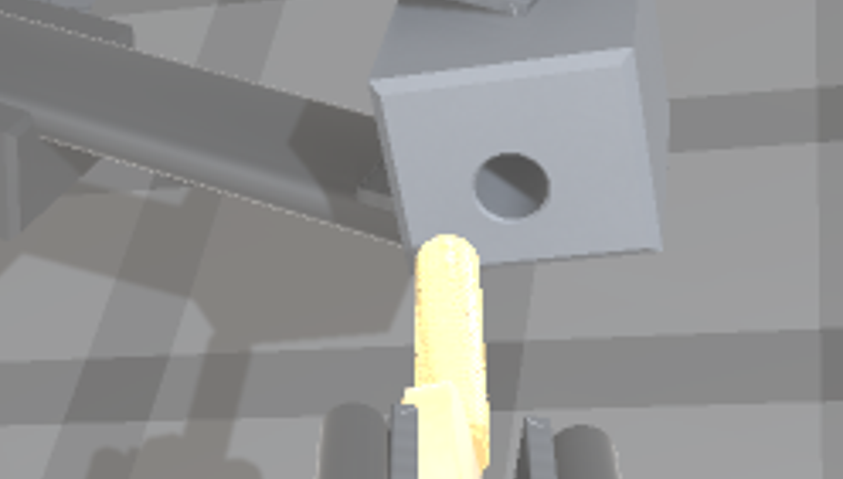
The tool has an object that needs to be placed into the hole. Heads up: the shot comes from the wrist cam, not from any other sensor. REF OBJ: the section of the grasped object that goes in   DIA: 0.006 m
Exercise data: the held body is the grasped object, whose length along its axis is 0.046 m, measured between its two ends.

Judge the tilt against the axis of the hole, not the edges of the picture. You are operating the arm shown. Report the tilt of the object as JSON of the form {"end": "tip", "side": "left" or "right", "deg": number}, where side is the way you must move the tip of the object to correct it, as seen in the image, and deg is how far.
{"end": "tip", "side": "right", "deg": 7}

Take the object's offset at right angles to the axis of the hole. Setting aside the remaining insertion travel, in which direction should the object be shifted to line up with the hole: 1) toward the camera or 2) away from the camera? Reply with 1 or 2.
1

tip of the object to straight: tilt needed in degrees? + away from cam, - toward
-2°

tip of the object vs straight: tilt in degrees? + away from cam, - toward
+2°

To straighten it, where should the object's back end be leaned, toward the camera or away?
It should be leaned away from the camera.

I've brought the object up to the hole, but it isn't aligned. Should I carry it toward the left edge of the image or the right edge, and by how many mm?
The right edge, 4.3 mm

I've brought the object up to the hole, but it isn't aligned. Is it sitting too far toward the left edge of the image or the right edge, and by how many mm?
The left edge, 4.3 mm

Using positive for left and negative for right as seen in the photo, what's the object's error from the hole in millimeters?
+4.3 mm
